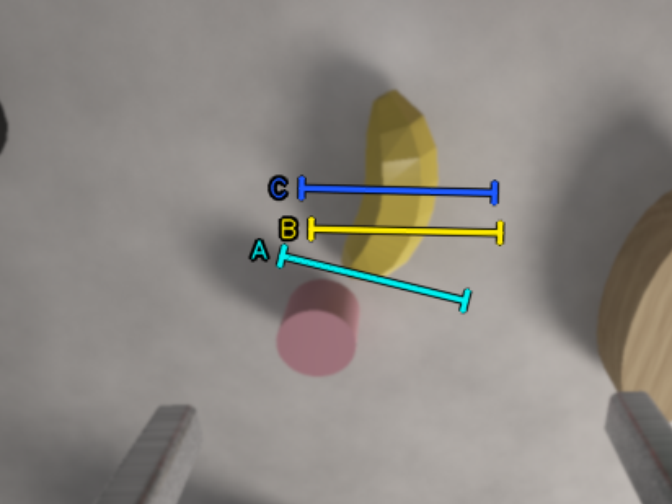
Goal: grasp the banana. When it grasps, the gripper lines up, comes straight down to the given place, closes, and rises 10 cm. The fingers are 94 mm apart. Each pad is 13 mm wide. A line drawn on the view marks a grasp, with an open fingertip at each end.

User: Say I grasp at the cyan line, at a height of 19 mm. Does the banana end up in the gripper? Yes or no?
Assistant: No
